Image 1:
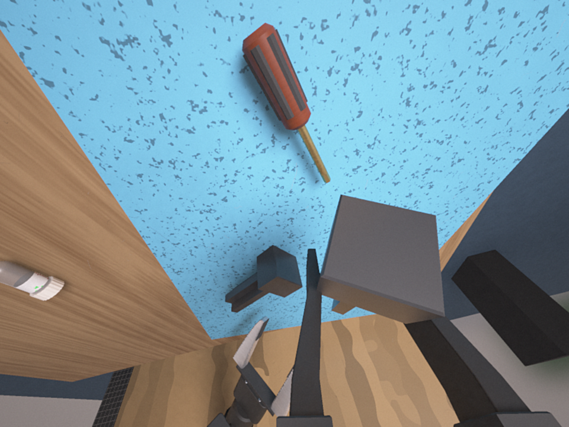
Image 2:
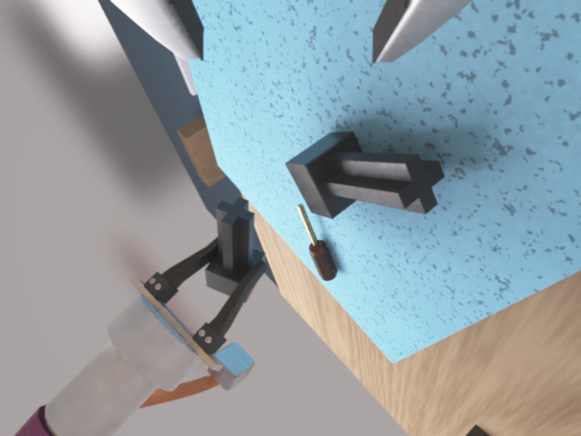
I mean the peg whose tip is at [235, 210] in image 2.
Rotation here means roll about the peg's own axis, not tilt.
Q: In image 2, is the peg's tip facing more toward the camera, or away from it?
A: toward

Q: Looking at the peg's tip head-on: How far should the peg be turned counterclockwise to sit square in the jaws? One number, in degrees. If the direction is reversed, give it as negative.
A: -19.7

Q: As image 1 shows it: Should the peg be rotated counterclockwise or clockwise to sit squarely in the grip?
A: counterclockwise

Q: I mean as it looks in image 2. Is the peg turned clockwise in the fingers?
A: no
